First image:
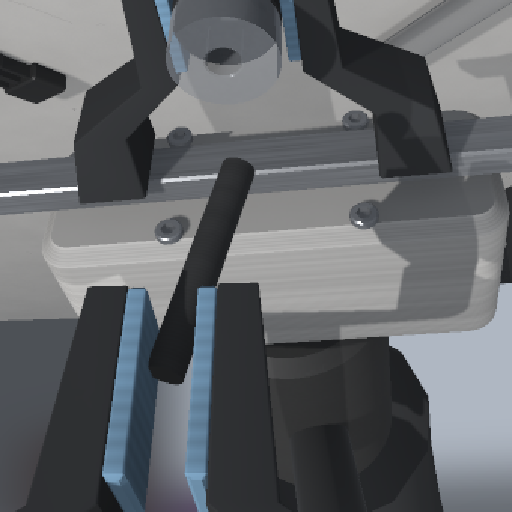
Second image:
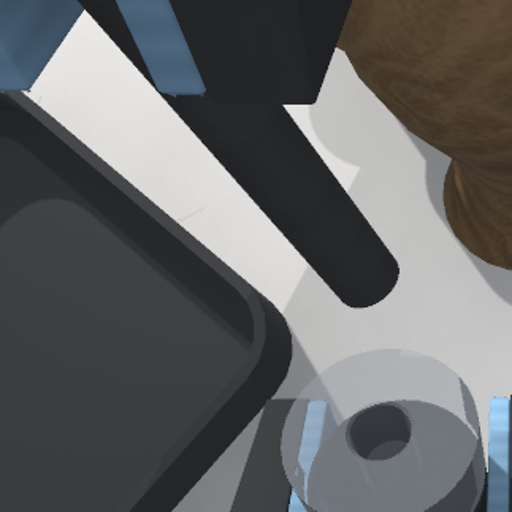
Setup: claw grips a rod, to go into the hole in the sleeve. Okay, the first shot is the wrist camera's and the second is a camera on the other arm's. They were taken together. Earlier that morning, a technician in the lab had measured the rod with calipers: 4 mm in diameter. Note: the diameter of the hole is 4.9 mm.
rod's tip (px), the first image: [238, 168]
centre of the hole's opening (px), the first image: [223, 62]
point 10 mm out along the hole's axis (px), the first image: [220, 116]
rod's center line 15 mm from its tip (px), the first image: [199, 277]
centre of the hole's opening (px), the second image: [379, 430]
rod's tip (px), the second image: [368, 279]
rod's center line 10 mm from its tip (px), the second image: [278, 168]
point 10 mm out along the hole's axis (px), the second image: [354, 359]
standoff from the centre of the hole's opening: 18.7 mm
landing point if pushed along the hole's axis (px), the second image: [412, 431]
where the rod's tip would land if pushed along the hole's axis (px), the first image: [242, 61]

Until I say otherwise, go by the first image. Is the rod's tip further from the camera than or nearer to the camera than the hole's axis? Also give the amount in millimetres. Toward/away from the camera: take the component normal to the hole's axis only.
0.4 mm nearer

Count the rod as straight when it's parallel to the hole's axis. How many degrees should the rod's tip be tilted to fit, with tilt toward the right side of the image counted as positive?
-15°

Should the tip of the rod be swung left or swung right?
It should be swung left.

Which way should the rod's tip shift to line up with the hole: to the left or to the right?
left

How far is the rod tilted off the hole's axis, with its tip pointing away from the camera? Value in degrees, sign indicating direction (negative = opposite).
-6

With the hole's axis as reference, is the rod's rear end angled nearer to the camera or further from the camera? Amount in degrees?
6° further
